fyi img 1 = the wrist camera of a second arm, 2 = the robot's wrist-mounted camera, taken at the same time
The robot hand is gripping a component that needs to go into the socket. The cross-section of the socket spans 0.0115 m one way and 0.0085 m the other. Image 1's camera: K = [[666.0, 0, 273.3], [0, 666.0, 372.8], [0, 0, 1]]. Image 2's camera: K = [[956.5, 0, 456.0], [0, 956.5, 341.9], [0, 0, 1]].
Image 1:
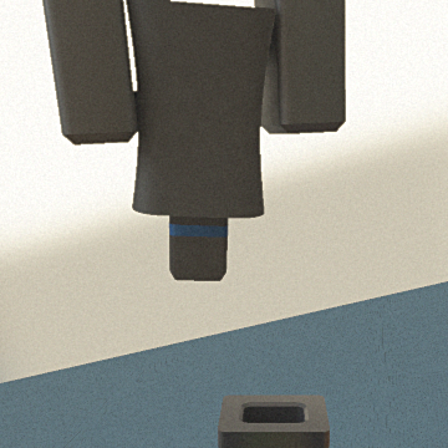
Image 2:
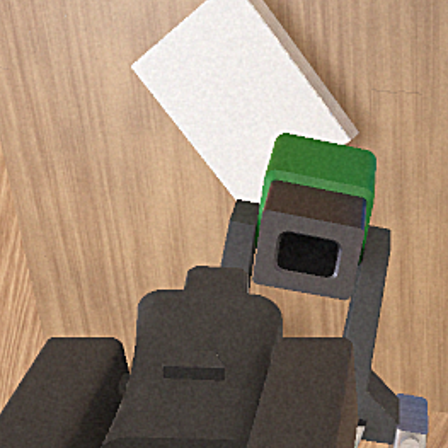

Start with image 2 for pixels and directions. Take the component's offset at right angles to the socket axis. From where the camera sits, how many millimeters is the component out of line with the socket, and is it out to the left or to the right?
14 mm, to the left
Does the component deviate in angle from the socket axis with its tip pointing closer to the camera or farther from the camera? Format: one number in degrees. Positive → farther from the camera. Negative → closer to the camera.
-7
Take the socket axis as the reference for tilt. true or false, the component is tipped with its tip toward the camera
true
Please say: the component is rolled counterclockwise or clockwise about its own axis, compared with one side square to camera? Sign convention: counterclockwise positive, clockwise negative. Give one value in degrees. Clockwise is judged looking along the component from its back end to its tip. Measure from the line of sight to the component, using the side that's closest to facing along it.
9
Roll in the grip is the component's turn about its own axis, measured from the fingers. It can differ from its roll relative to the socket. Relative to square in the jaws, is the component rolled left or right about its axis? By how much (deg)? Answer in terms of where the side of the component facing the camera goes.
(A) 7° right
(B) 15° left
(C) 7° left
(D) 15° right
A
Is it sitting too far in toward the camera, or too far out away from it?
Too far in toward the camera
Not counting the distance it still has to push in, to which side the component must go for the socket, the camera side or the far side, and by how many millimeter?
To the far side, 5 mm.
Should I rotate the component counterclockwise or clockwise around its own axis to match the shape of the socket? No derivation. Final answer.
clockwise
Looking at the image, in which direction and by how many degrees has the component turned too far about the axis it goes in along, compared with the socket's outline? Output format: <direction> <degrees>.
counterclockwise 7
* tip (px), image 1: [197, 275]
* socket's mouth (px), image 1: [273, 412]
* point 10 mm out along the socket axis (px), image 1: [273, 361]
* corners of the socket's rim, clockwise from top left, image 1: [243, 403], [303, 403], [305, 421], [241, 421]
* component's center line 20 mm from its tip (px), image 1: [199, 162]
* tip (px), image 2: [219, 280]
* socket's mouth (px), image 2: [307, 256]
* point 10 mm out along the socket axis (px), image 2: [303, 282]
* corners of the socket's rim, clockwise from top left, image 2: [281, 232], [340, 243], [333, 280], [275, 269]
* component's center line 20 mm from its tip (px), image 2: [205, 360]
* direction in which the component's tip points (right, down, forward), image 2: [-0.08, -0.67, 0.74]
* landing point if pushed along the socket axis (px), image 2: [240, 215]
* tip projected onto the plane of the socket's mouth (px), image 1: [202, 399]
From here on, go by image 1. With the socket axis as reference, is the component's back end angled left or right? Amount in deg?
3° right
